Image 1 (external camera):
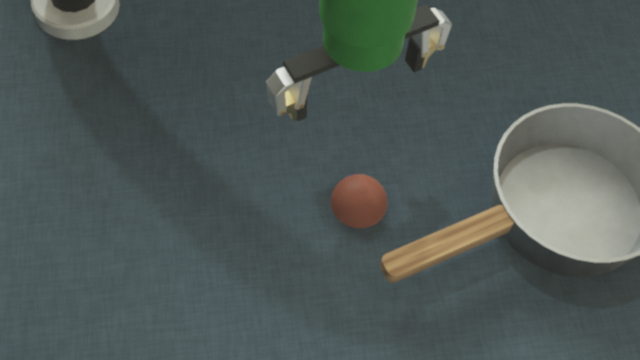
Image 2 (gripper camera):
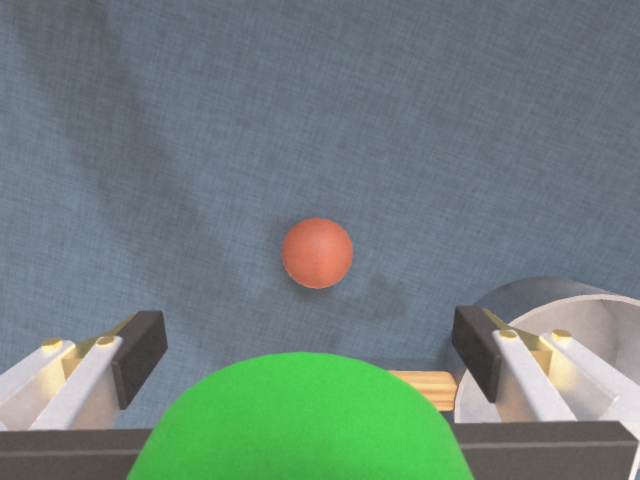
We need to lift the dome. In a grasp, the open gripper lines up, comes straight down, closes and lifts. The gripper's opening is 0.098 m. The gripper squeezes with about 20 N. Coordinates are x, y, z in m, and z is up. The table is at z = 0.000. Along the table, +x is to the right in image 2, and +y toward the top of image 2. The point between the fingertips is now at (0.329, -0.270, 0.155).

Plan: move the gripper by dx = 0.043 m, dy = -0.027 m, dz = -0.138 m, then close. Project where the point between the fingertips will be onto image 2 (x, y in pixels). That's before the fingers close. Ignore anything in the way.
(373, 263)

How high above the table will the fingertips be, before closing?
0.017 m

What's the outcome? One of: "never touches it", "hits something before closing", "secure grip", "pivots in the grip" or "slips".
hits something before closing

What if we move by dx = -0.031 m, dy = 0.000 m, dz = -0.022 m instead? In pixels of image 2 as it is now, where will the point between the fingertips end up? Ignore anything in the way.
(232, 299)

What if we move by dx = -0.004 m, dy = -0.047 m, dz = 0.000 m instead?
(299, 438)

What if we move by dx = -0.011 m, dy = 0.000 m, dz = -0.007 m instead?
(280, 318)
